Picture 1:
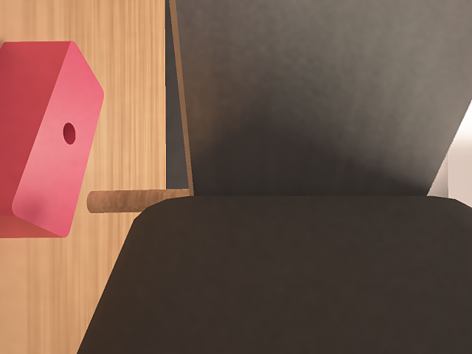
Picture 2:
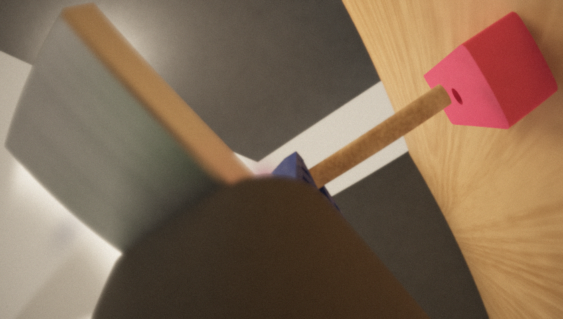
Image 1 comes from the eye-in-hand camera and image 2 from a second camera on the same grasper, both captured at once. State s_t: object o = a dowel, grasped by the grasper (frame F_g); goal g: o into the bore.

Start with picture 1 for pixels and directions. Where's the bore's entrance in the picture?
[69, 133]
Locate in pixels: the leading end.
[92, 202]
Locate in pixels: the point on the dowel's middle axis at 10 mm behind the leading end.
[126, 201]
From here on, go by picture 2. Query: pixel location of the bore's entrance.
[457, 96]
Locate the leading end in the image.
[444, 94]
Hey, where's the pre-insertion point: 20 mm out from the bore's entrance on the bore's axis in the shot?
[413, 125]
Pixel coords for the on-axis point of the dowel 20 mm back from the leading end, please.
[388, 131]
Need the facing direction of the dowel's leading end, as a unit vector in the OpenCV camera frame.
[0.78, -0.52, -0.34]
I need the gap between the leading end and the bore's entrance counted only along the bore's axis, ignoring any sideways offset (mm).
10
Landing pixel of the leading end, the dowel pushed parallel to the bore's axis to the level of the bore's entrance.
[470, 77]
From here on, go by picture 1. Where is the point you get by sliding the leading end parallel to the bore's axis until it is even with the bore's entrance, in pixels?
[59, 202]
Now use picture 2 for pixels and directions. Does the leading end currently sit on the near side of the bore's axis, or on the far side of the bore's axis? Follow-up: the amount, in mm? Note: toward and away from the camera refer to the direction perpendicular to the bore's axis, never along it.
22 mm to the near side
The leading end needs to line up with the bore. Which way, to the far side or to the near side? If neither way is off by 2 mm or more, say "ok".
far side
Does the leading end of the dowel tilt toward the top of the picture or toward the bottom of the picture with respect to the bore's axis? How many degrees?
1° up
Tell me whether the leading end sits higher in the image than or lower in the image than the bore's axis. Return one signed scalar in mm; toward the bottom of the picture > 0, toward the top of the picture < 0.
-3
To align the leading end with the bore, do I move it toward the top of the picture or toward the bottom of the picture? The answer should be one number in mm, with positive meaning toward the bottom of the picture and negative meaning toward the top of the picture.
+3
